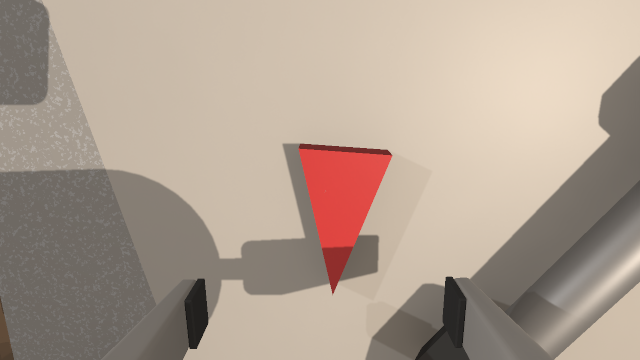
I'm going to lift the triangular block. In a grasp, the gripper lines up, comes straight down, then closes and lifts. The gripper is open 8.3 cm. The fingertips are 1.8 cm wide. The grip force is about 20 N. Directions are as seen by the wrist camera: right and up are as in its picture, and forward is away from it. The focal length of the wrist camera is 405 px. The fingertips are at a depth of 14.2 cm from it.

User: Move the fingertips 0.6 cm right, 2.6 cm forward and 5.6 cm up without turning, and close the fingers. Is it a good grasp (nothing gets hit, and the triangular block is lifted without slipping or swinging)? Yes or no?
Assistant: Yes
